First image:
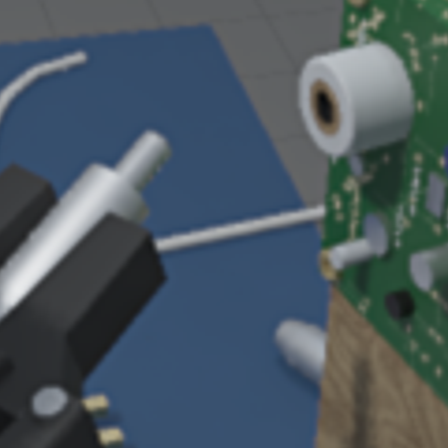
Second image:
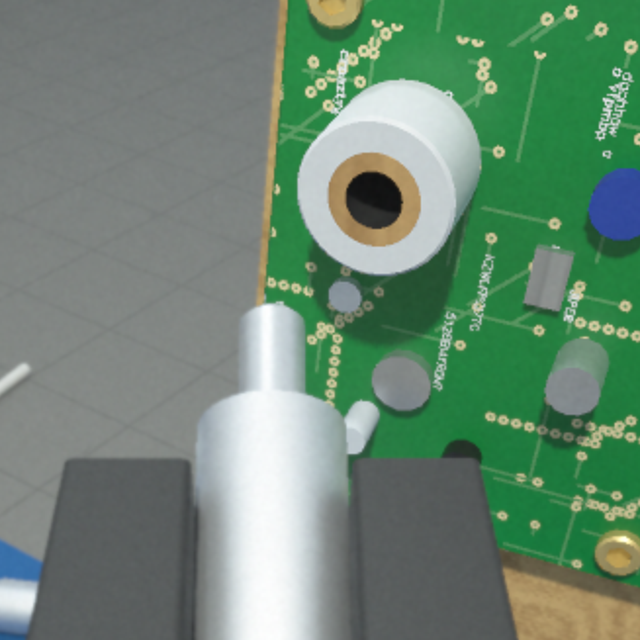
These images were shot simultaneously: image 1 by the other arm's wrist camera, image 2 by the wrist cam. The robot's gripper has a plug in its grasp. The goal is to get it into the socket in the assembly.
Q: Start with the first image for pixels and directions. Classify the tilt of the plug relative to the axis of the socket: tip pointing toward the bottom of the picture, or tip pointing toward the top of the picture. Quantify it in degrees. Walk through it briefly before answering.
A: Tip at (160, 141)
20 mm back along its center line: (83, 233)
If it were straight, that would be at (46, 171)
The difference has a component of 69.8 px toward the bottom of the picture
At about 6.45 px/mm, that's 69.8 / 6.45 = 10.8 mm
Its tail end leans asin(10.8 / 20) = 33° that way, so its tip points toward the top of the picture
So: 33 deg up

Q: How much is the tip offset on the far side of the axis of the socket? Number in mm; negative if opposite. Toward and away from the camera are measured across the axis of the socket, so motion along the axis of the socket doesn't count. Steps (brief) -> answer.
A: The first image: tip at (160, 141), socket at (324, 107)
The second image: tip at (272, 317), socket at (373, 200)
Let g be the gap along the axis, d the offset away from the first image's camera, and s the offset downward in the first image
s ≈ -1.6 mm
In the first image it looks 26.6 mm out along the axis: 0.88 g + 0.48 d = 26.6
In the second image it looks 12.5 mm out along the axis: 0.45 g + 0.81 d + 0.38 s = 12.5
Solving: g = 30.7 mm, d = -0.9 mm
So: -0.9
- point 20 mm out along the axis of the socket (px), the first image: (220, 135)
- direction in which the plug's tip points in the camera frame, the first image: [0.60, -0.70, 0.39]
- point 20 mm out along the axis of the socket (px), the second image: (312, 283)
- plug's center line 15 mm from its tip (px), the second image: (272, 474)
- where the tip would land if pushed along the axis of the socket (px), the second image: (375, 181)
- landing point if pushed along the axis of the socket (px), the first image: (325, 97)

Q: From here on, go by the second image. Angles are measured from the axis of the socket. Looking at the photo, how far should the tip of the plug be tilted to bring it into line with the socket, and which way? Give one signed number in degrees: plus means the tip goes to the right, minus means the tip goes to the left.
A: 18°
